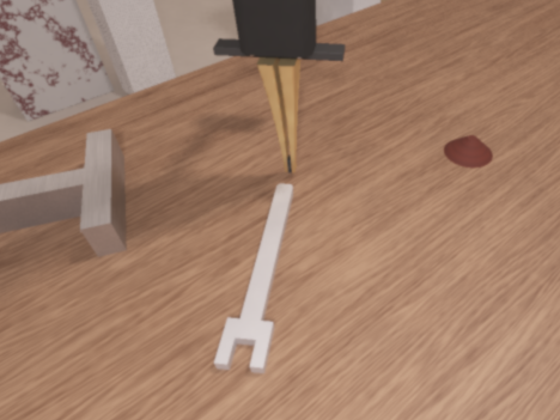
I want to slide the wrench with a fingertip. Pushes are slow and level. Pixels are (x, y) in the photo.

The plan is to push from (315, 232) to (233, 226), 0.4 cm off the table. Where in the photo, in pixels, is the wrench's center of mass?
(264, 270)

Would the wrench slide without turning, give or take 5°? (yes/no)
no
